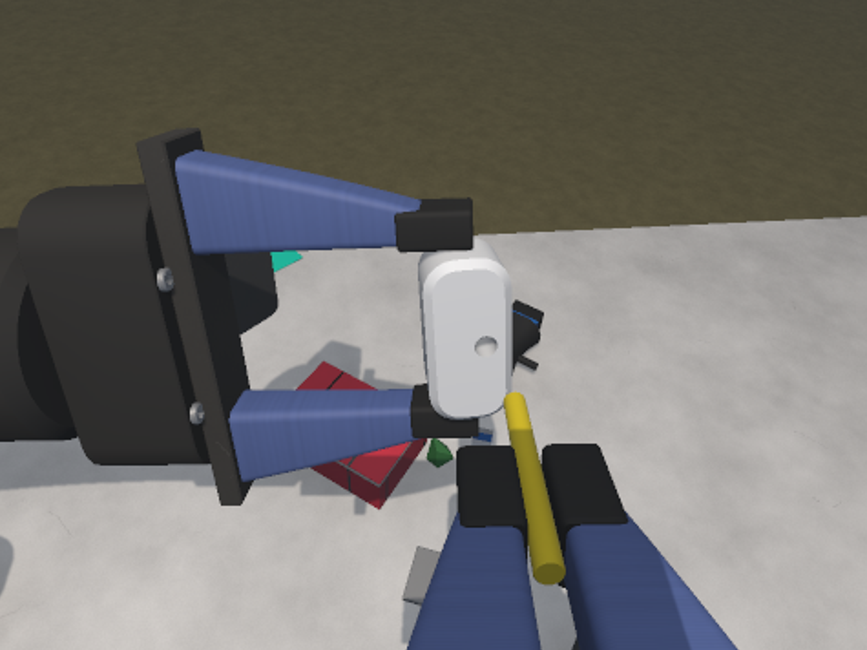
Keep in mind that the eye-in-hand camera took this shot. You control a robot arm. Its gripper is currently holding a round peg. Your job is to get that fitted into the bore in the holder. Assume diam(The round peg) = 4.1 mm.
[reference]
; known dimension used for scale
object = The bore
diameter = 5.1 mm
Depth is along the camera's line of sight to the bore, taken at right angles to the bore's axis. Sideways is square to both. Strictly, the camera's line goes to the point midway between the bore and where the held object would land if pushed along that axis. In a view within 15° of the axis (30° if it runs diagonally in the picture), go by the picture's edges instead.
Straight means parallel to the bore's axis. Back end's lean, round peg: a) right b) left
b
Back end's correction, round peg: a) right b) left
a
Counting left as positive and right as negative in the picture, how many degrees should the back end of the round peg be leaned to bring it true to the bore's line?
-5.8°
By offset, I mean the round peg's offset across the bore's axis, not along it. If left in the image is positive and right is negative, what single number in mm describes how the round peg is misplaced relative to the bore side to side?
-1.3 mm
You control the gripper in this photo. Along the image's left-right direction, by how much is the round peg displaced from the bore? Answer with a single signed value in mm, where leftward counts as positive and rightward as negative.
-1.3 mm
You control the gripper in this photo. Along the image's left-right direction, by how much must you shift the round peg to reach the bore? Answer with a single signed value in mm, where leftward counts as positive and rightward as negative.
+1.3 mm
